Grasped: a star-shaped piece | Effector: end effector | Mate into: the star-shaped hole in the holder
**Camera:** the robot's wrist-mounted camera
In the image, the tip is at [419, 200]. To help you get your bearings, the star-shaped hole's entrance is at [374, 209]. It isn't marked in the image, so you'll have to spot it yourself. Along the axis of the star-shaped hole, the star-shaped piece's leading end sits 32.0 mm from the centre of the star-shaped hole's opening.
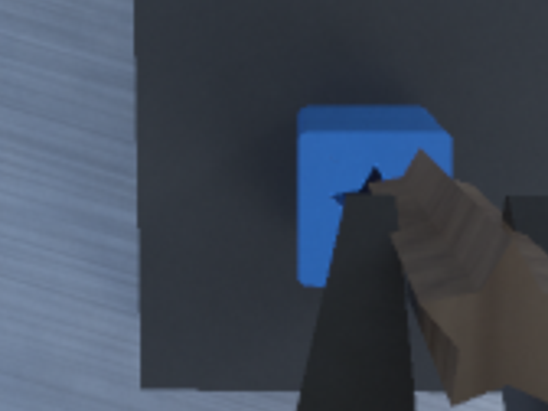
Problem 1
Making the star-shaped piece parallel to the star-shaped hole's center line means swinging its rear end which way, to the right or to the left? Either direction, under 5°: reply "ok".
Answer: ok
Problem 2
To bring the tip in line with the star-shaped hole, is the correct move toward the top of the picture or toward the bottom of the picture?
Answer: Down
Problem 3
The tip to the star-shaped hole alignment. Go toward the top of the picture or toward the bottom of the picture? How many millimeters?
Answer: Down, 6.3 mm
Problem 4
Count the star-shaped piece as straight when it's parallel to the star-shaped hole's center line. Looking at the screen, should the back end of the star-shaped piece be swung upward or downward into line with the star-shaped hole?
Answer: downward
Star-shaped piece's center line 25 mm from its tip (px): [445, 238]
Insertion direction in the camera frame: [0.04, -0.19, 0.98]
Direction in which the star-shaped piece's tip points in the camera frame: [0.04, -0.15, 0.99]
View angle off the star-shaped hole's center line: 10°
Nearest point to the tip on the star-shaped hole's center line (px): [391, 262]
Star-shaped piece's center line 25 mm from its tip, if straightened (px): [445, 249]
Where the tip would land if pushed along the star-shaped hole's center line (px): [396, 158]
